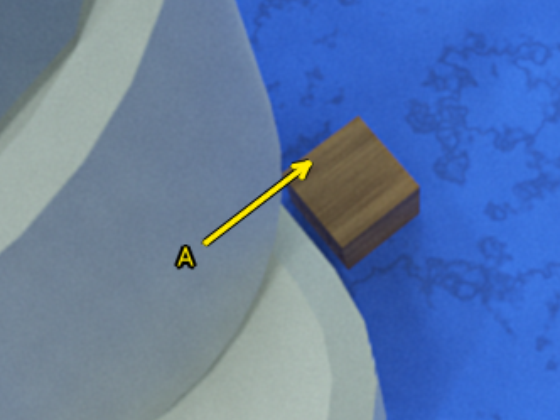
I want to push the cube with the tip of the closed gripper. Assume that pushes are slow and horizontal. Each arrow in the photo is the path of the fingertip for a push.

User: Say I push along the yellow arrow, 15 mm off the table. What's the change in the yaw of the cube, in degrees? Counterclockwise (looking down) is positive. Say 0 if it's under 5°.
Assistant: -30
